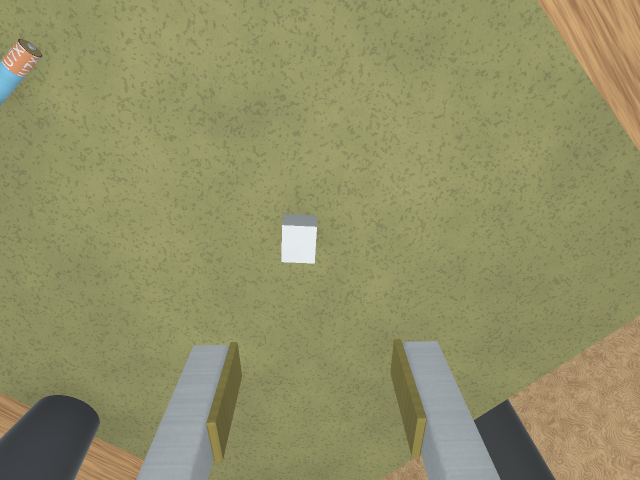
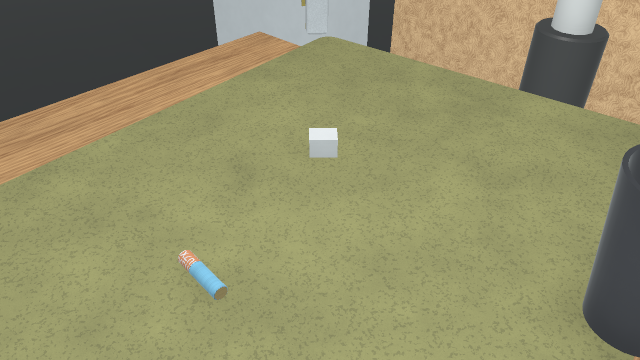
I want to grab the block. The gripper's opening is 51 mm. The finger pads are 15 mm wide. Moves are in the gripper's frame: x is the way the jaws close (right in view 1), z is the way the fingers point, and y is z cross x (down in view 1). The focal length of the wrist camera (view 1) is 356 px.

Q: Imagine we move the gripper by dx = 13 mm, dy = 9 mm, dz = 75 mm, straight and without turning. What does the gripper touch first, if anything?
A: Nothing

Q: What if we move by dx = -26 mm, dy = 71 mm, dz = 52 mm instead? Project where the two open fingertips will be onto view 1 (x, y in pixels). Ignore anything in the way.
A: (223, 387) and (316, 385)

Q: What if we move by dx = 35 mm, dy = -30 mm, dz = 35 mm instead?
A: (338, 231) and (469, 229)

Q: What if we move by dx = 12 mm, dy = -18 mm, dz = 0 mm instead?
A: (272, 315) and (434, 313)

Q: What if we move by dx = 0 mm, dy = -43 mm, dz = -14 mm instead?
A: (211, 268) and (417, 265)
